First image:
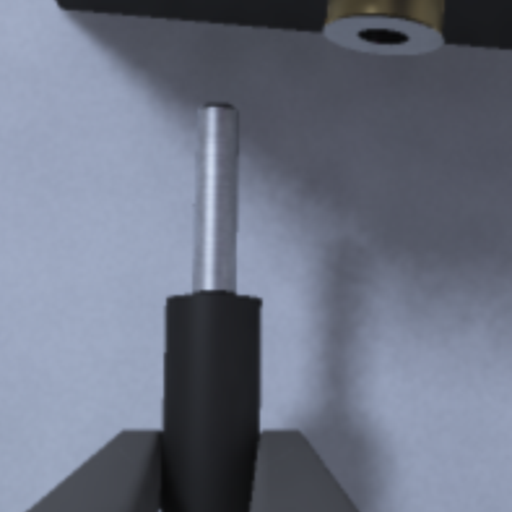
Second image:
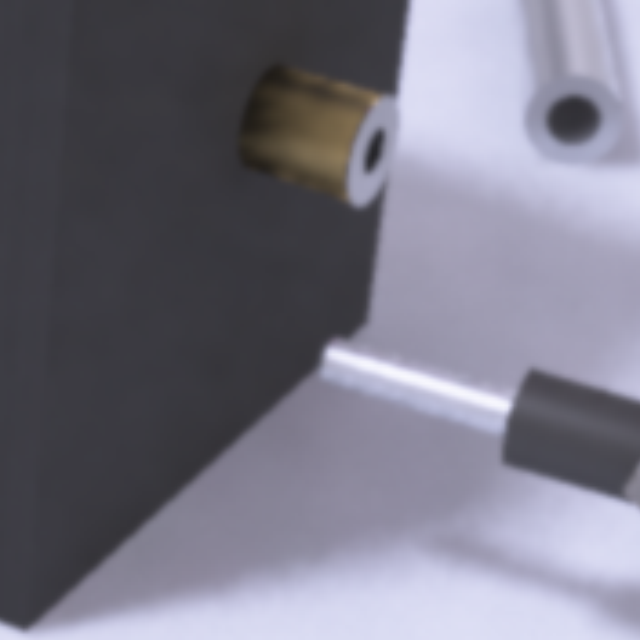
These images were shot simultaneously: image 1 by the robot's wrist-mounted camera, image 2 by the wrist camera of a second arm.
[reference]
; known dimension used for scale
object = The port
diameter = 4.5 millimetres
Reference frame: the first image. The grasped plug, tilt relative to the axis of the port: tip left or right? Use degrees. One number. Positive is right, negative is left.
-5

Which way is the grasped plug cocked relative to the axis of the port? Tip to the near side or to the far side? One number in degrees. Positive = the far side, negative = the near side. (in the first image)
-1

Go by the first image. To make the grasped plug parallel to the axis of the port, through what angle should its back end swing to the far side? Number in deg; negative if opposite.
-1

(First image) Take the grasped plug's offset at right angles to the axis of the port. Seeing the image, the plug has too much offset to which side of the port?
The left

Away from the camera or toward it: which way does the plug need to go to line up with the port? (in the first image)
toward

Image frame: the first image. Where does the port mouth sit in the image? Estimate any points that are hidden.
(383, 36)

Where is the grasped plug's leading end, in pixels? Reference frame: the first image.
(217, 106)

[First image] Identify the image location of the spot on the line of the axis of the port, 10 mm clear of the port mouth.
(373, 149)

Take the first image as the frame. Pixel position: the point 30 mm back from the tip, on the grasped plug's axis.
(211, 435)

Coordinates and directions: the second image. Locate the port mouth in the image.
(374, 151)

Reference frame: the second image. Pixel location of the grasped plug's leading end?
(324, 357)

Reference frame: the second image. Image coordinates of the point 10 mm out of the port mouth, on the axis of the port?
(474, 182)

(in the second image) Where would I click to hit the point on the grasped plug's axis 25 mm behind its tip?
(595, 439)

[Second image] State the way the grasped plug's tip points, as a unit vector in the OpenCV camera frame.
[-0.95, -0.27, 0.18]

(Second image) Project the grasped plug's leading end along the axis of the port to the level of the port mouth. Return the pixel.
(282, 343)

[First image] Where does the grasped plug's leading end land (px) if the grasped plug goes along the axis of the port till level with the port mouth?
(222, 64)

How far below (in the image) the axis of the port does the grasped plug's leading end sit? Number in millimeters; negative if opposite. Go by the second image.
19

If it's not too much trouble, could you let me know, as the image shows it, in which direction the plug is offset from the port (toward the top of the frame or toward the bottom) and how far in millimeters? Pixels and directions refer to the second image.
Toward the bottom of the frame, 19 mm

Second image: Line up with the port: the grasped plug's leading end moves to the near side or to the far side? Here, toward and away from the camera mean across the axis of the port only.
Far side
